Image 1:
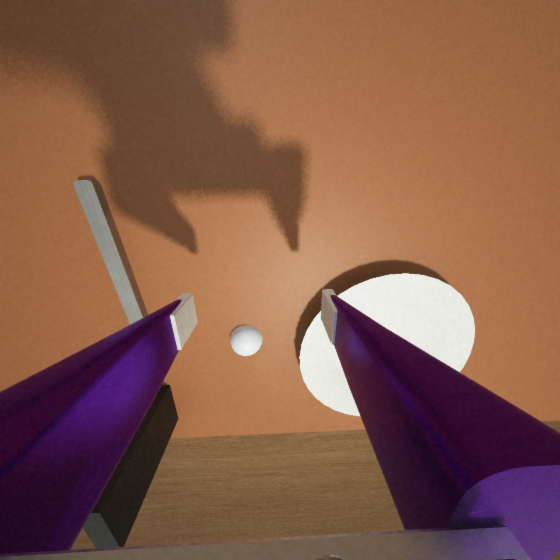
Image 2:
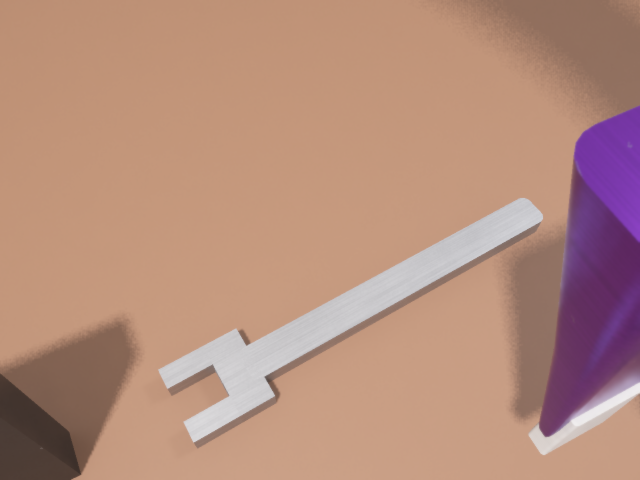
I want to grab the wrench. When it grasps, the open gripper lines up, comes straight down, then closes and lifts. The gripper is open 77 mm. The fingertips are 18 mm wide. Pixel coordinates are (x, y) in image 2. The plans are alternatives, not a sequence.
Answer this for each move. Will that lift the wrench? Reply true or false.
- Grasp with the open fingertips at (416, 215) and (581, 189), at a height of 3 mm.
false
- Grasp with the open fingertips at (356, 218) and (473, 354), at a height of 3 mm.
true
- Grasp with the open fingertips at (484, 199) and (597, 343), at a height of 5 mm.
true
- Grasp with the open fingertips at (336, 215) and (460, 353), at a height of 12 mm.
false
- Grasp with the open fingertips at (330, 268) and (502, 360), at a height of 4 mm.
true
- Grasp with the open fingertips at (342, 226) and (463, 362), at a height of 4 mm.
true
